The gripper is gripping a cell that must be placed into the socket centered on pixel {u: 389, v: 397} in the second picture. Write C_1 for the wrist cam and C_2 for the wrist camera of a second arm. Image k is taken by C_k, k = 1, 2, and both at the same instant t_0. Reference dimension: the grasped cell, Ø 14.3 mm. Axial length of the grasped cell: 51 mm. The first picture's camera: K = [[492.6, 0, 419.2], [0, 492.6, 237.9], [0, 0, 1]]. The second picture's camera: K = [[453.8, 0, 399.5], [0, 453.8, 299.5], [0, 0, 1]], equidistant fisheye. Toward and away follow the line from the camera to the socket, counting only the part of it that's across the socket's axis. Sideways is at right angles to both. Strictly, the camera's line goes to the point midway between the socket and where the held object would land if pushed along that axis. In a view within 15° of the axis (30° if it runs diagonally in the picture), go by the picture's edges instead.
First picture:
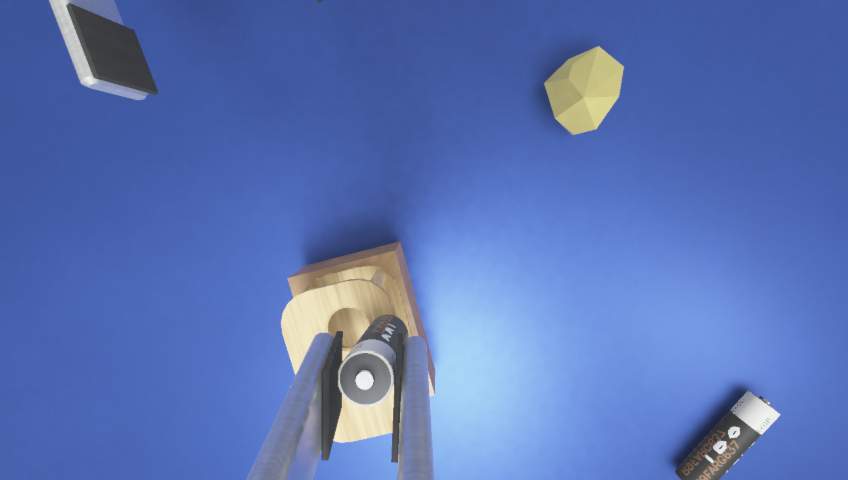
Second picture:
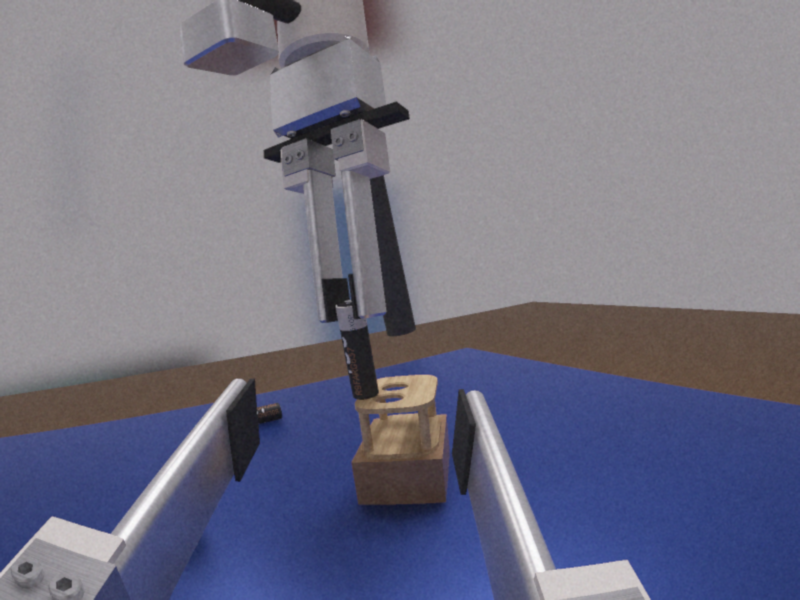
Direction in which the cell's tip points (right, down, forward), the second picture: [0.15, 0.97, 0.20]
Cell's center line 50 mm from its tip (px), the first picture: [365, 379]
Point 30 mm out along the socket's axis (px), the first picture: [329, 362]
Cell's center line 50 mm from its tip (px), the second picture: [349, 303]
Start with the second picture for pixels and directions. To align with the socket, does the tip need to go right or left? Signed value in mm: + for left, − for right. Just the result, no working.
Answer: -11.8
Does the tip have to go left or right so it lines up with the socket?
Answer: Right
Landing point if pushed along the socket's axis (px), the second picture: [366, 396]
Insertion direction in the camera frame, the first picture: [0.04, -0.14, 0.99]
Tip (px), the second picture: [366, 394]
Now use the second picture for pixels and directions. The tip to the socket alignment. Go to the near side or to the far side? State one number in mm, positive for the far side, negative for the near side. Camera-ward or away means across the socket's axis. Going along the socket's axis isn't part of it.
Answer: -7.9
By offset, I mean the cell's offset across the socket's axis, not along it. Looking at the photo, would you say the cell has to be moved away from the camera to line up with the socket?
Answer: No
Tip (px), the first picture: [388, 334]
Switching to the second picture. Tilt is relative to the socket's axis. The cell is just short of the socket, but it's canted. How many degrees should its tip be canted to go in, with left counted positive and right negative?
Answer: +3°
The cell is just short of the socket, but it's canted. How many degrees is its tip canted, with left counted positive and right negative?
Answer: -3°
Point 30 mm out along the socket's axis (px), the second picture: [382, 340]
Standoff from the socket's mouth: 0.9 mm
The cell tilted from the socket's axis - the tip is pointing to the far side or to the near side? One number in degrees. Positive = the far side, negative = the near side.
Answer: 6
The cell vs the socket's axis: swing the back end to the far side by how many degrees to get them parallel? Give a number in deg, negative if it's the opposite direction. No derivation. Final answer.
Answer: 6
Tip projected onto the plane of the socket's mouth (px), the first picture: [388, 333]
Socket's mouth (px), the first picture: [348, 329]
